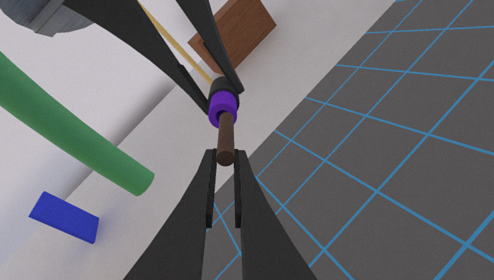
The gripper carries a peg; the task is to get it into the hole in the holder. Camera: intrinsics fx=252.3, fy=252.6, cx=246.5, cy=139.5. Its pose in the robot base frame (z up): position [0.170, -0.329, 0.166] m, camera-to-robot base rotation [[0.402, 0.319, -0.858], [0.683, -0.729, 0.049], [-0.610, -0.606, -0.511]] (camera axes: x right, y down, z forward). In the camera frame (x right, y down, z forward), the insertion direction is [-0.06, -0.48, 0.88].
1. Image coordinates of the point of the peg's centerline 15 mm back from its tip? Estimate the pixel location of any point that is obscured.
(226, 136)

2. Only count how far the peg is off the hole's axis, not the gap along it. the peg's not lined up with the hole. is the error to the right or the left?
to the right

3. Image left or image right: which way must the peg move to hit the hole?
Image left

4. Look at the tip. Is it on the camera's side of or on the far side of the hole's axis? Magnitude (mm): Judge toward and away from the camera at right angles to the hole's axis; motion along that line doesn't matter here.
1 mm to the camera's side

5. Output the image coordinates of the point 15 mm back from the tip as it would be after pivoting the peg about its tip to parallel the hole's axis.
(226, 136)

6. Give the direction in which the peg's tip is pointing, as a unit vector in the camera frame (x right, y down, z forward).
[-0.06, -0.48, 0.88]

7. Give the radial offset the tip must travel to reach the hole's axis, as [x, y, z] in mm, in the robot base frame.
[-0.6, -1.4, 0.7]

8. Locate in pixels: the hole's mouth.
(222, 116)

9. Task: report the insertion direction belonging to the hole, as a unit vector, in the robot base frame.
[-0.93, 0.35, -0.12]

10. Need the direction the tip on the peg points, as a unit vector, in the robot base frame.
[-0.93, 0.35, -0.12]

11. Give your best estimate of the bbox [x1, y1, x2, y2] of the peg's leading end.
[219, 112, 233, 124]

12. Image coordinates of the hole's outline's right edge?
(229, 117)

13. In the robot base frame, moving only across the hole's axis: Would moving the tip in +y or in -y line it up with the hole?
-y

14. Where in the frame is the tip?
(226, 118)

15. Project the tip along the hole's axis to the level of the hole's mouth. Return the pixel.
(226, 115)
